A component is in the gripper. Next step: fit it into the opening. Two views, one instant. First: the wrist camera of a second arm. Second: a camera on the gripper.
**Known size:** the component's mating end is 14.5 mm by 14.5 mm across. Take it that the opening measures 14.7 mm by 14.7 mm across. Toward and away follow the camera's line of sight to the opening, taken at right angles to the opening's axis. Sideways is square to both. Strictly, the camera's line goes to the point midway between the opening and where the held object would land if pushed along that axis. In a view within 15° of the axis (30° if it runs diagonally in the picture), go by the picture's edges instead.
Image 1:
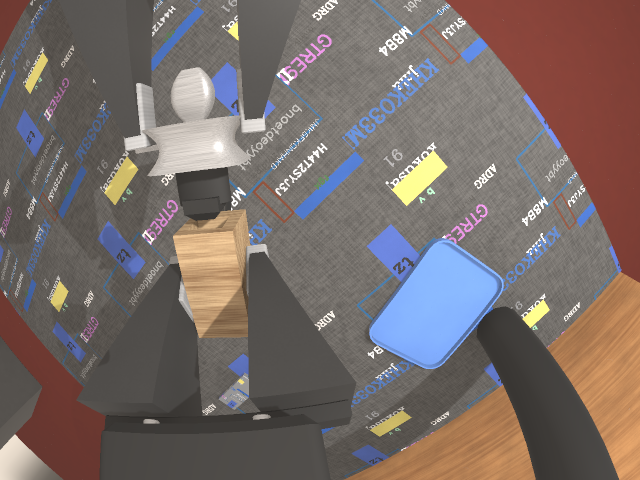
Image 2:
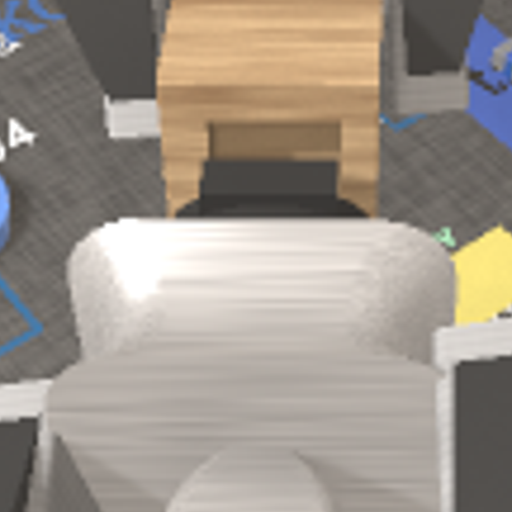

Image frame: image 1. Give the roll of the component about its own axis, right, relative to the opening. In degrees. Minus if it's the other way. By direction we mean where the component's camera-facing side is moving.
0
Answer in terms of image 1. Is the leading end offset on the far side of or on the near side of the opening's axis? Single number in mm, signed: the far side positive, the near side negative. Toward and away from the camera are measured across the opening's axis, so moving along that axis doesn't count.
0.0
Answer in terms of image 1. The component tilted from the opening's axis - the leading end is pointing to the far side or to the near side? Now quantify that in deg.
0°
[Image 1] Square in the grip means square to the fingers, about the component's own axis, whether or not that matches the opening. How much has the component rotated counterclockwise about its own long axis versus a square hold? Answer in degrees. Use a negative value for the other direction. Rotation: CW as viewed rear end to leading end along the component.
-11
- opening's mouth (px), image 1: (208, 223)
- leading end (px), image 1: (207, 216)
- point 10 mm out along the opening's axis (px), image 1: (205, 199)
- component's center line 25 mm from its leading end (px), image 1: (199, 155)
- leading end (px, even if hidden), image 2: (274, 187)
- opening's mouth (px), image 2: (275, 171)
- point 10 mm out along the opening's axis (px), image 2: (270, 233)
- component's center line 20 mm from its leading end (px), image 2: (265, 320)
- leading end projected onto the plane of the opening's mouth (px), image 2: (275, 171)
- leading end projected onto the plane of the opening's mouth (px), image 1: (208, 223)
